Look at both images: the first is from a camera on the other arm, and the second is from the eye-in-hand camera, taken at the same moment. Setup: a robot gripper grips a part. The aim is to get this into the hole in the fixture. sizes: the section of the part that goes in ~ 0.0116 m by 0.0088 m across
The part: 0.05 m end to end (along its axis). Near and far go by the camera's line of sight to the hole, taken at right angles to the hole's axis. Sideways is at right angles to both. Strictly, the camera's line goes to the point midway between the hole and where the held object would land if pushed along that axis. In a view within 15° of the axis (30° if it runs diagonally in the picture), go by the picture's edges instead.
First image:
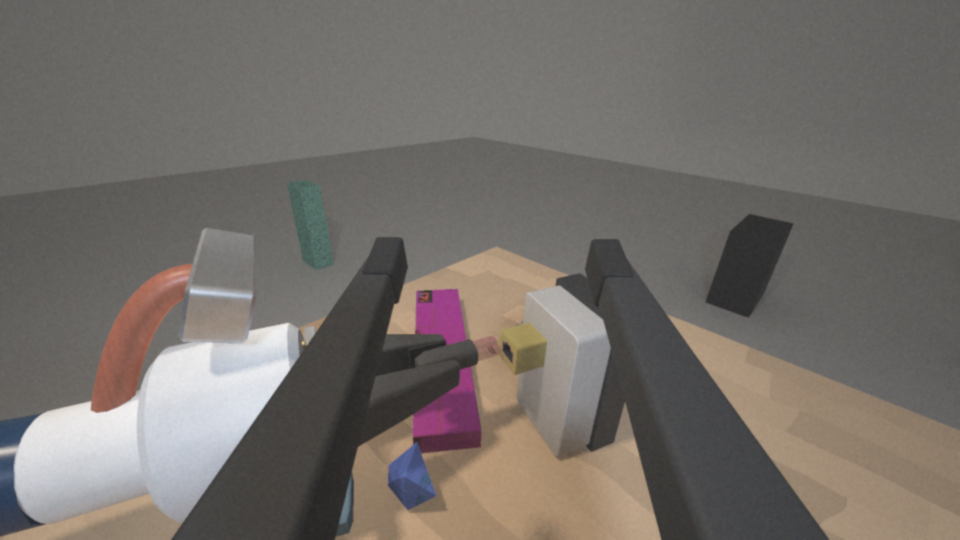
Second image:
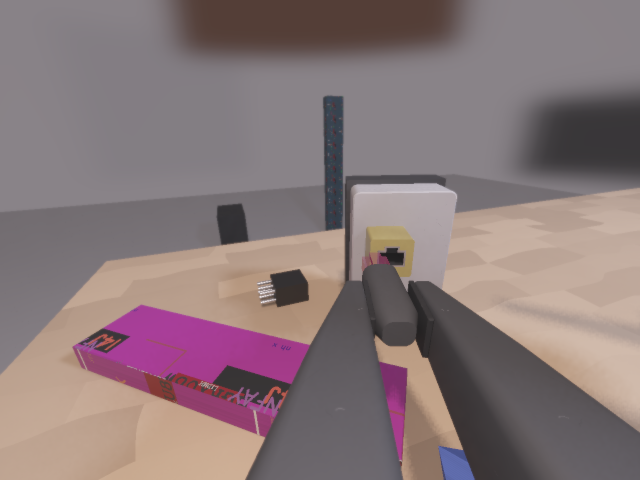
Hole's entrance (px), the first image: (507, 352)
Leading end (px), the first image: (495, 345)
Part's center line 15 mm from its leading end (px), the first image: (473, 351)
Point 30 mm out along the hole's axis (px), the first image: (461, 365)
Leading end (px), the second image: (373, 262)
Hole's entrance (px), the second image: (391, 258)
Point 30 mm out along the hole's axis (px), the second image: (406, 291)
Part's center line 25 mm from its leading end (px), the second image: (383, 290)
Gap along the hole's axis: 0.0039 m
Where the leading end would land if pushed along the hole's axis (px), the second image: (372, 258)
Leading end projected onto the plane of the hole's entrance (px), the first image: (500, 343)

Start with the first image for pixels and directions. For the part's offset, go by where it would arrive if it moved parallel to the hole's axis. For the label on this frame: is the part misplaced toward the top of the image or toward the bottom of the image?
Top

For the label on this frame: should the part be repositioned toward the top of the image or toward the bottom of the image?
Bottom

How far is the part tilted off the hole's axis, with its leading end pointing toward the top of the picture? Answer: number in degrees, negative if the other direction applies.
+1.4

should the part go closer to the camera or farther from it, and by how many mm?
closer to the camera, 6.9 mm

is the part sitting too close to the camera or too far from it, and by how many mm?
too far from the camera, 6.9 mm
